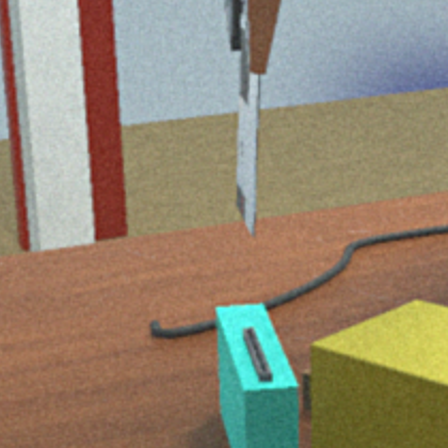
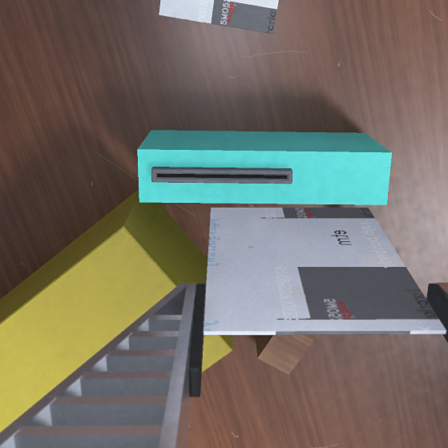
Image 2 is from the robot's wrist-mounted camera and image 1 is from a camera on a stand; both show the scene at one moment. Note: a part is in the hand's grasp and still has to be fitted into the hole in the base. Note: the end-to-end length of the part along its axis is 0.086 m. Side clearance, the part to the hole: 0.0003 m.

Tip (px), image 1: (245, 220)
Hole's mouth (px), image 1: (256, 349)
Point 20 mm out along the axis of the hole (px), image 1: (255, 305)
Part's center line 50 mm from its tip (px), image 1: (248, 107)
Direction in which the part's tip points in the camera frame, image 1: [-0.03, 0.93, 0.35]
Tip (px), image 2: (289, 208)
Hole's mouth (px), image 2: (222, 176)
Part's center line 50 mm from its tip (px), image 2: (306, 267)
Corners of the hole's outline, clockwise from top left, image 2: (158, 174), (285, 175), (285, 179), (158, 177)
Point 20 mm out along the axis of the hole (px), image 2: (222, 187)
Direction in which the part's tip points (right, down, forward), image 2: [-0.02, -0.40, 0.92]
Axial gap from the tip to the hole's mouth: 52 mm
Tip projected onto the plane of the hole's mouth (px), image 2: (278, 176)
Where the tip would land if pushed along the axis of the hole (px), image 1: (248, 331)
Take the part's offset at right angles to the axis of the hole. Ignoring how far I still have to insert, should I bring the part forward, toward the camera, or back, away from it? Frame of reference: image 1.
I should bring it forward.
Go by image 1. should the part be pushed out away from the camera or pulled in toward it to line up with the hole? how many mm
pulled in toward the camera, 23 mm
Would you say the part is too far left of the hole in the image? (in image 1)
Yes
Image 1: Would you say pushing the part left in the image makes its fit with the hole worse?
Yes
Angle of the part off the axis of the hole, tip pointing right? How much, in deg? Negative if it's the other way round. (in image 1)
-4
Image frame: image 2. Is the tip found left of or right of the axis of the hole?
Right
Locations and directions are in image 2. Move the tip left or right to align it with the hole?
Left
